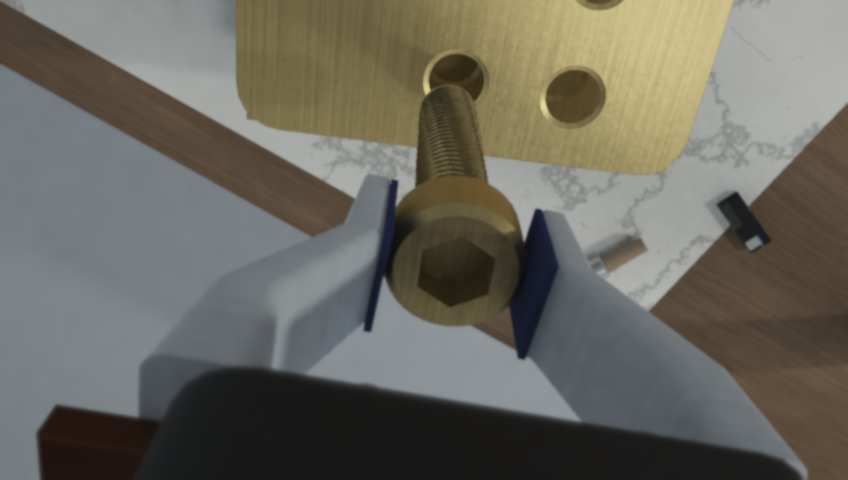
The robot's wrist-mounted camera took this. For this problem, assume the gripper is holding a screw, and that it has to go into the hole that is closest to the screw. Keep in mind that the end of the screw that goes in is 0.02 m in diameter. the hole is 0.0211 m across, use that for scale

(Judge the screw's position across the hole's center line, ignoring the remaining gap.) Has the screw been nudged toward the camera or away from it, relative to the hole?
Away from it

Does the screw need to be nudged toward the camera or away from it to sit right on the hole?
Toward it

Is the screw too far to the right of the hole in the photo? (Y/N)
N
